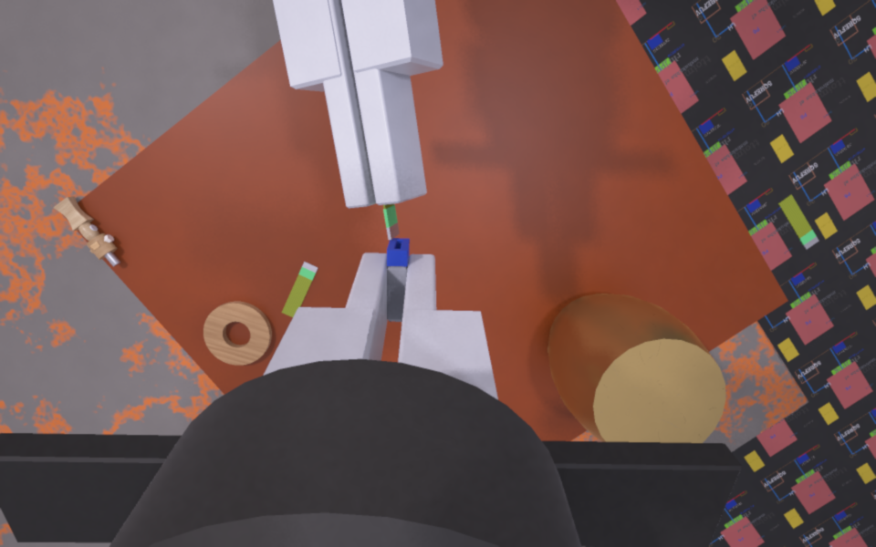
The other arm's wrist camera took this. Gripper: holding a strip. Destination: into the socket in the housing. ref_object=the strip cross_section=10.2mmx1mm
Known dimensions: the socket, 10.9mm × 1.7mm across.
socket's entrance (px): (398, 244)
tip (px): (394, 236)
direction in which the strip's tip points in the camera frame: [0.14, 0.96, 0.24]
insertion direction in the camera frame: [-0.03, 0.95, 0.31]
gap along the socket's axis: 0 mm
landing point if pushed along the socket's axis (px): (394, 237)
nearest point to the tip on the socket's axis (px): (398, 242)

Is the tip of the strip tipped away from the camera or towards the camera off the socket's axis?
towards

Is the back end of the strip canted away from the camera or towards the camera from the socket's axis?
away

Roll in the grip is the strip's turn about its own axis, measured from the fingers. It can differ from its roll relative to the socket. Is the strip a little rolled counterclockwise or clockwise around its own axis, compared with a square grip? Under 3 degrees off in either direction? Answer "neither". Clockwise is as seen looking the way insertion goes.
counterclockwise

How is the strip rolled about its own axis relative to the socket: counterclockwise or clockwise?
clockwise

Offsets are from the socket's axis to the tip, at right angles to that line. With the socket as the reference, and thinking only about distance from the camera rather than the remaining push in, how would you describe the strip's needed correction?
Closer to the camera

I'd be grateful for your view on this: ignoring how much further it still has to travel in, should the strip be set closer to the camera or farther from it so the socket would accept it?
closer

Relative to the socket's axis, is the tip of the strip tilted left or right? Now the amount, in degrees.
right, 10 degrees

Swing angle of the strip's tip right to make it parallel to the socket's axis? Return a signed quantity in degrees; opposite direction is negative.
-10
